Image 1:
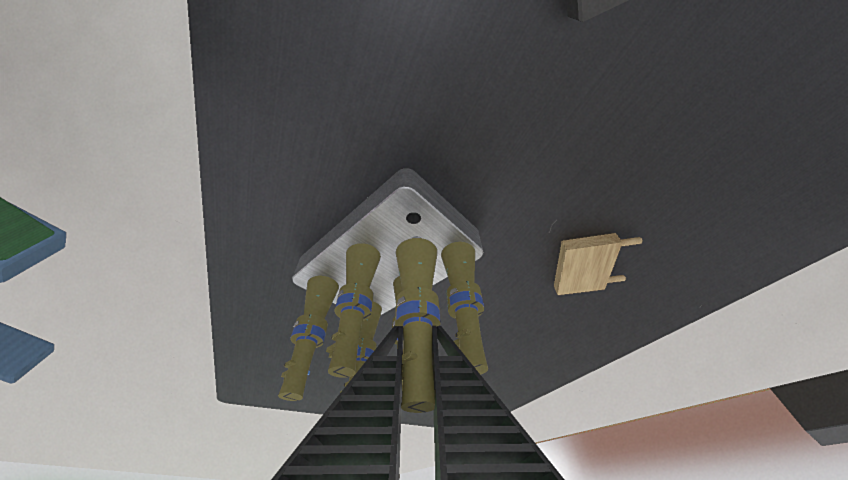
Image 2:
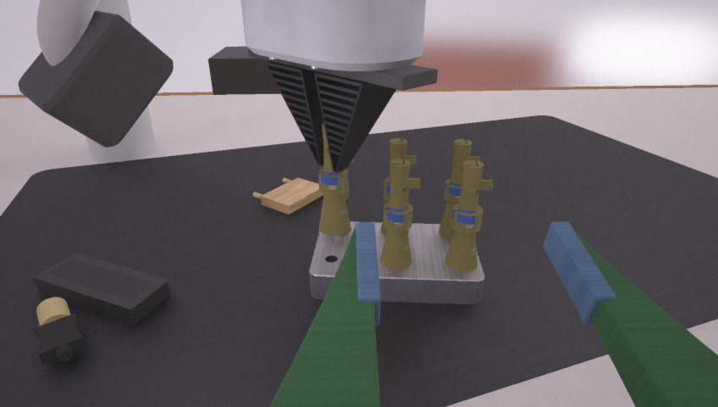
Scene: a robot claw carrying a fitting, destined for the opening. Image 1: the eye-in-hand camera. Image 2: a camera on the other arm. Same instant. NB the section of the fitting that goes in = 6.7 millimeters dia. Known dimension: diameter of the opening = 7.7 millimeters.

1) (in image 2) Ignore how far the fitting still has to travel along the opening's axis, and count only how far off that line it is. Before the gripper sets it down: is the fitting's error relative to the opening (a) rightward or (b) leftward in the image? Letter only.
a
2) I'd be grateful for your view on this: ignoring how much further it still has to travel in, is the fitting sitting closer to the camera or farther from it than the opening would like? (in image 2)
farther
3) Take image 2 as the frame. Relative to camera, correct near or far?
Near
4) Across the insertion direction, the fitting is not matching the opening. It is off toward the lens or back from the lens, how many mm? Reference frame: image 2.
Back from the lens, 4 mm.
